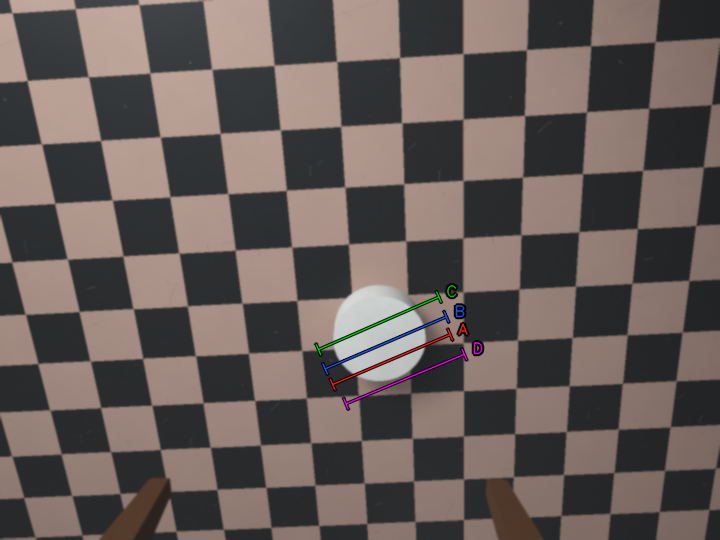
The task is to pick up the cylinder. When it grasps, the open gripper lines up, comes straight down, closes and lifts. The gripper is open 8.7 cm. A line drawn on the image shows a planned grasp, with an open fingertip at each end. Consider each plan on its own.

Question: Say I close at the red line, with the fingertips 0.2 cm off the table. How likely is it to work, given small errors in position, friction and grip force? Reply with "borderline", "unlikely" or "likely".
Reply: unlikely

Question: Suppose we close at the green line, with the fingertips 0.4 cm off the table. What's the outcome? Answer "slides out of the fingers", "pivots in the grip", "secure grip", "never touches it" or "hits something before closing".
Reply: secure grip

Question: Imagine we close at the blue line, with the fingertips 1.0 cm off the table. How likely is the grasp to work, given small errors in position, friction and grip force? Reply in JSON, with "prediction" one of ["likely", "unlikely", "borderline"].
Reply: {"prediction": "likely"}
